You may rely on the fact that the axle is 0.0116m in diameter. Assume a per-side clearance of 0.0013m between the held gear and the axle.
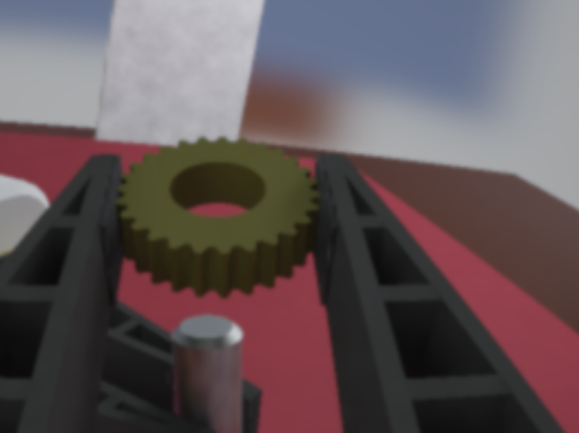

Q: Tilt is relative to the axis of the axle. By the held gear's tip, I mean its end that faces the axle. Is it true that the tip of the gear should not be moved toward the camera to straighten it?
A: No
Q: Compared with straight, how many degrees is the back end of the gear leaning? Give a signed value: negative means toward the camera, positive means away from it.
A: -20.9°
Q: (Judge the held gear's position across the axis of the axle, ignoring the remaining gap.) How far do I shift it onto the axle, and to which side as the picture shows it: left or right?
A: 2.0 mm to the left
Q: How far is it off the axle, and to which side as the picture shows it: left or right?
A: 2.0 mm to the right
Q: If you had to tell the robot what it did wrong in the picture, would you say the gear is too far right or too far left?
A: I'd say it's too far right.
